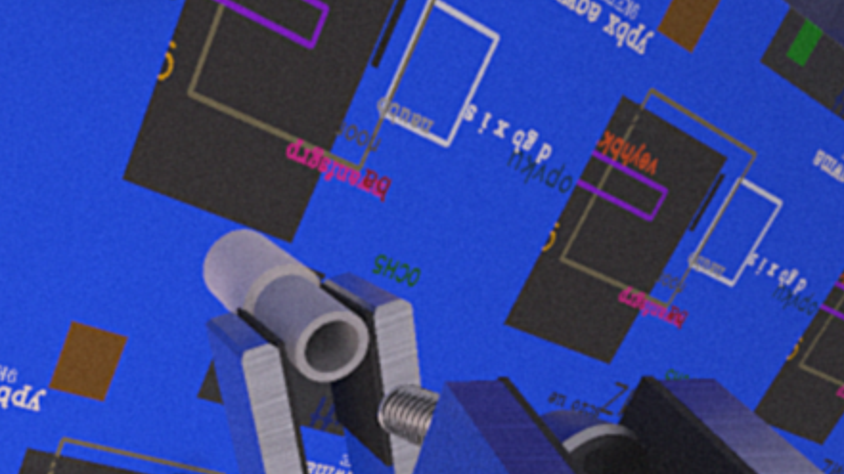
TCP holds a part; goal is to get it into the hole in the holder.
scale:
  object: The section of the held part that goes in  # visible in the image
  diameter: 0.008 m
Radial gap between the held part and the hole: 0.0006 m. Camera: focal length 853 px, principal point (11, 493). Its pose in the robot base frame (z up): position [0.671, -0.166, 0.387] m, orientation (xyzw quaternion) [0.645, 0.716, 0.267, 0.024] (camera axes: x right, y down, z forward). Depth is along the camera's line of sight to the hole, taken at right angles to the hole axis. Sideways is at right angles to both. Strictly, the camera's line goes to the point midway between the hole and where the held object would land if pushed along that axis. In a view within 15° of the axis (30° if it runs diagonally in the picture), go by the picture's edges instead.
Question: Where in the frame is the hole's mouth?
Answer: (331, 347)
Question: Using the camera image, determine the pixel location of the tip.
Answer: (400, 408)
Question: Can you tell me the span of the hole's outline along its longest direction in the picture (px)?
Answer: 60
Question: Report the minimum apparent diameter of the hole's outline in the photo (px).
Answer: 47
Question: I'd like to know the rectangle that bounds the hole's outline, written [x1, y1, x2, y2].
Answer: [304, 320, 359, 372]
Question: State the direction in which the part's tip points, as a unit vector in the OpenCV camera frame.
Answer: [-0.20, -0.36, 0.91]
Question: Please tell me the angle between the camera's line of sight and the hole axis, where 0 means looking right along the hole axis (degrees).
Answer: 33
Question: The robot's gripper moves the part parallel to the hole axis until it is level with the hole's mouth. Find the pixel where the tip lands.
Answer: (348, 363)
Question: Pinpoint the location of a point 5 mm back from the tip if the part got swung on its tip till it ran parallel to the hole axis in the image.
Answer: (417, 423)
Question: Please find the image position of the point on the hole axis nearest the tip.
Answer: (382, 391)
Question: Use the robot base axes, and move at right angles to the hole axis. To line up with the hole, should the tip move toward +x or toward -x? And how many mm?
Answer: 2.2 mm -x
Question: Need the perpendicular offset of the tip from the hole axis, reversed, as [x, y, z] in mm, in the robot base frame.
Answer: [-2.2, -4.0, -0.5]
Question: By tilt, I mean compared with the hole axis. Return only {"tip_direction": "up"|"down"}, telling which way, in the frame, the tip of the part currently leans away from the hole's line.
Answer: {"tip_direction": "down"}
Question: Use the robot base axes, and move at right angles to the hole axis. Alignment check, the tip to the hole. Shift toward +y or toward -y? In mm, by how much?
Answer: 4.0 mm -y
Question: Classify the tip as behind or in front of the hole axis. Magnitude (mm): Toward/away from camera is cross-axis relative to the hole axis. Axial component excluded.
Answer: 4.6 mm behind
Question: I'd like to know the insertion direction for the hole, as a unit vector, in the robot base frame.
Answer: [-0.12, 0.20, -0.97]
